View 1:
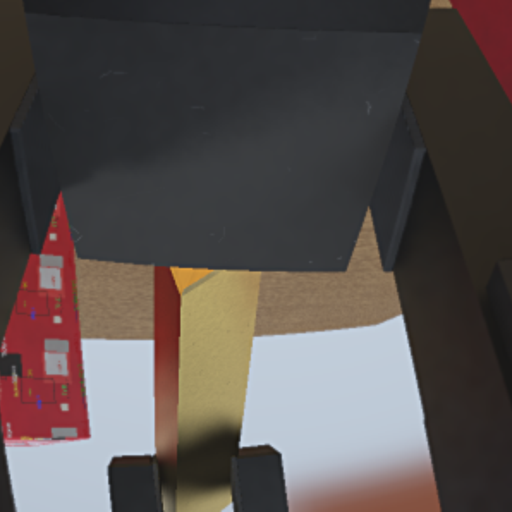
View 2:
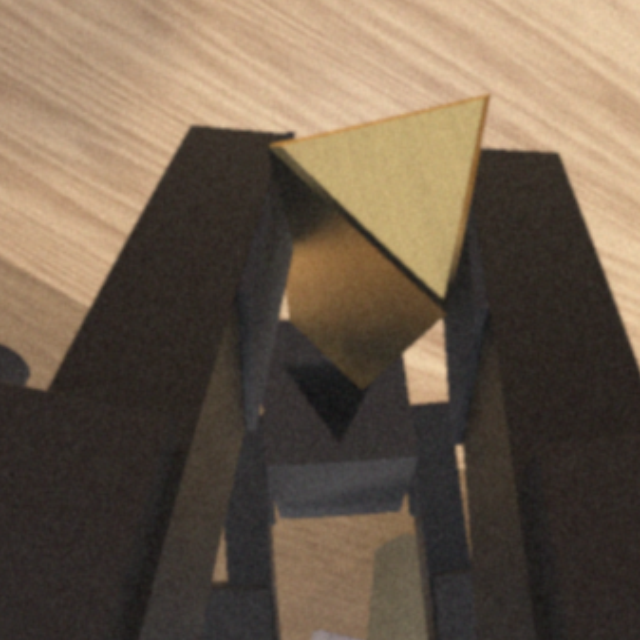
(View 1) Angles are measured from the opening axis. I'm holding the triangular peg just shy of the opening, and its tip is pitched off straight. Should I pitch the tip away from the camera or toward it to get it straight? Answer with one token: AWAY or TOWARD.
TOWARD
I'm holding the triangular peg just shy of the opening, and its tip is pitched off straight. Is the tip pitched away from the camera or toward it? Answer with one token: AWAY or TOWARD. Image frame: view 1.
AWAY
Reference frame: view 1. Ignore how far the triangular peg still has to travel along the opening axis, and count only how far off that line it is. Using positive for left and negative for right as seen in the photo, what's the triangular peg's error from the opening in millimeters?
+2.5 mm
